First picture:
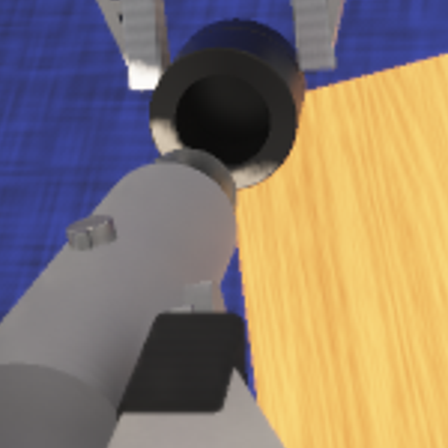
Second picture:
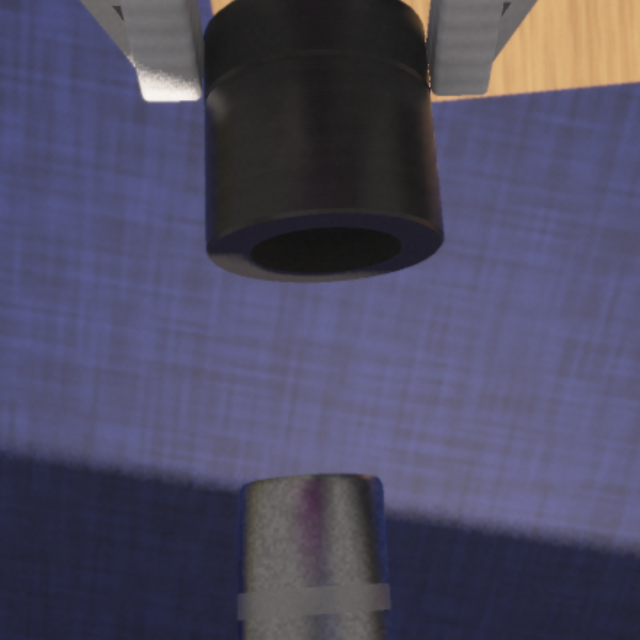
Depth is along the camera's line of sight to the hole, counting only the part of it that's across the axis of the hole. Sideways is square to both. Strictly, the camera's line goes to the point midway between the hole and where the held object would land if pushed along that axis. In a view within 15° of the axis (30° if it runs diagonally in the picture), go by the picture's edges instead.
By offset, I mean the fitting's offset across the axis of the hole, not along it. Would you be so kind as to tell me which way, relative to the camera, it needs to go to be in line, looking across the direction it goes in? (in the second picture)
Toward the camera
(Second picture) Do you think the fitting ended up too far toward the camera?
No
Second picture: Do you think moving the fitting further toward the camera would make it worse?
No
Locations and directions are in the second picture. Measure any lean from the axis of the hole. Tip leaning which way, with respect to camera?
Away from the camera.
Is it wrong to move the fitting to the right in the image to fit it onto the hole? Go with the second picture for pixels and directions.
No
